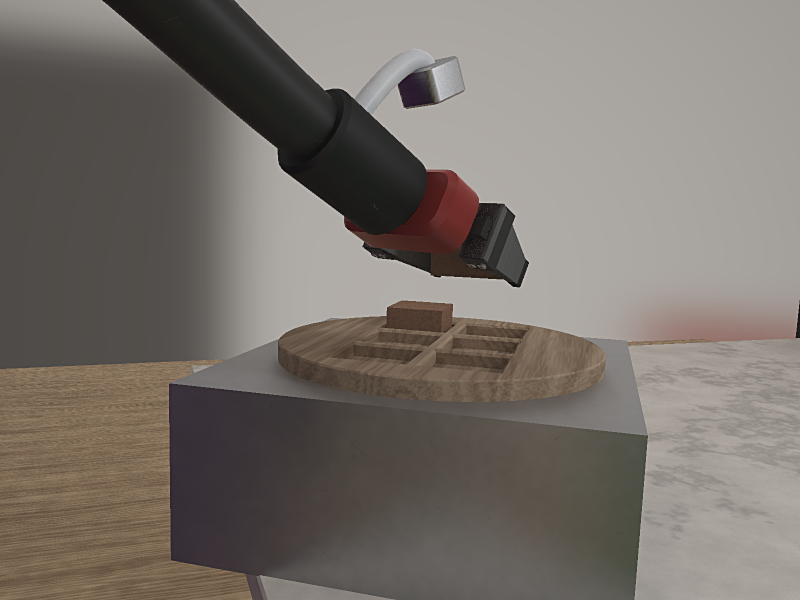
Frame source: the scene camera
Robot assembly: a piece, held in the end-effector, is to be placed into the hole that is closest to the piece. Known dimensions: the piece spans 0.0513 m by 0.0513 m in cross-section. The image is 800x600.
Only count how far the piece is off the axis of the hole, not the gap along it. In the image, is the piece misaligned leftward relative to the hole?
No
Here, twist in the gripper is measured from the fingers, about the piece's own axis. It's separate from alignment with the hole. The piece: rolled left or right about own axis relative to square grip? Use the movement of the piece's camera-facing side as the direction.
right
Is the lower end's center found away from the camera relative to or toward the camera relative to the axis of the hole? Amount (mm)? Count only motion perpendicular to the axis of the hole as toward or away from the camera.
Unclear from this view: probably between 6.0 mm toward and 9.0 mm away. I'd look again from closer, or from another side.
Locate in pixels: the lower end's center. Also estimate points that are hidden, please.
[472, 274]
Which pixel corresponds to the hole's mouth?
[466, 360]
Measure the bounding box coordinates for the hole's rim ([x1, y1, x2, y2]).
[418, 349, 510, 372]
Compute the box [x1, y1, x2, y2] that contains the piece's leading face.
[430, 269, 512, 279]
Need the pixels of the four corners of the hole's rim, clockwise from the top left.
[418, 365], [436, 349], [510, 356], [500, 372]
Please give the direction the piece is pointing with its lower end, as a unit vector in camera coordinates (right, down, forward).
[-0.03, 0.99, 0.14]
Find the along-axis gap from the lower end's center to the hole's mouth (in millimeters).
63.4
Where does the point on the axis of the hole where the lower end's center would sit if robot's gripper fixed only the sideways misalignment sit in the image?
[469, 274]
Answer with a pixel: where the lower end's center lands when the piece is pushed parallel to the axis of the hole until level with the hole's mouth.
[468, 360]
